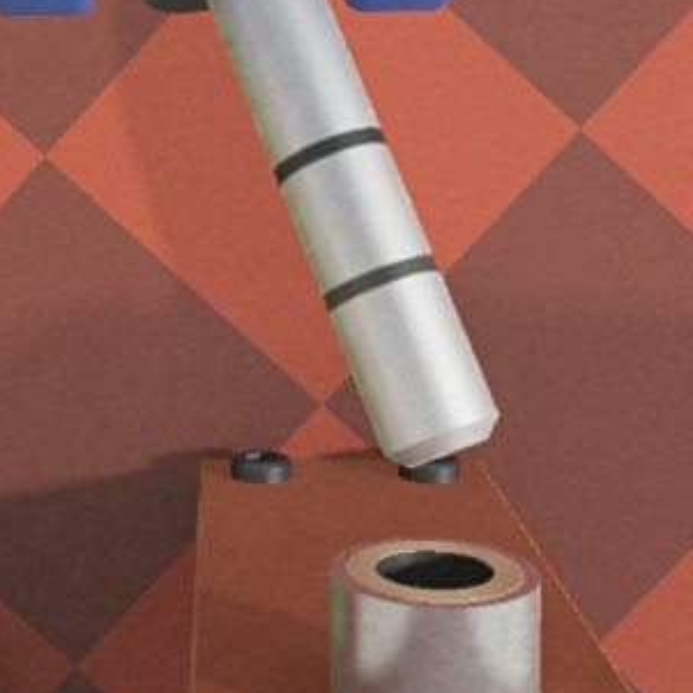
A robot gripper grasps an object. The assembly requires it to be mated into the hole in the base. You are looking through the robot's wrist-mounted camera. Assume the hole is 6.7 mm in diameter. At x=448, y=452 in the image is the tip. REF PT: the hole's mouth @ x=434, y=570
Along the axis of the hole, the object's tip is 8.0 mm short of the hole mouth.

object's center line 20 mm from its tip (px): x=311, y=111
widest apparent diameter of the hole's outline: 121 px
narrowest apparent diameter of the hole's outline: 40 px
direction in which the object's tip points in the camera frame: [0.33, 0.91, -0.24]
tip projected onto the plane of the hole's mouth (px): x=446, y=599
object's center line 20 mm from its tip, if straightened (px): x=451, y=70
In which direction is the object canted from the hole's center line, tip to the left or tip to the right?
right
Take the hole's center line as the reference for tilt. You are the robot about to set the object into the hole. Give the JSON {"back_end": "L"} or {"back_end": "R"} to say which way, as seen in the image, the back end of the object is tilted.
{"back_end": "L"}
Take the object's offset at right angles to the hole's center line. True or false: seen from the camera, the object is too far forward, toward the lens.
True
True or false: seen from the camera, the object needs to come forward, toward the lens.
False
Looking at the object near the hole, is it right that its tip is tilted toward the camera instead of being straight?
Yes
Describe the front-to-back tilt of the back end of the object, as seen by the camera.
Leaning away from the camera
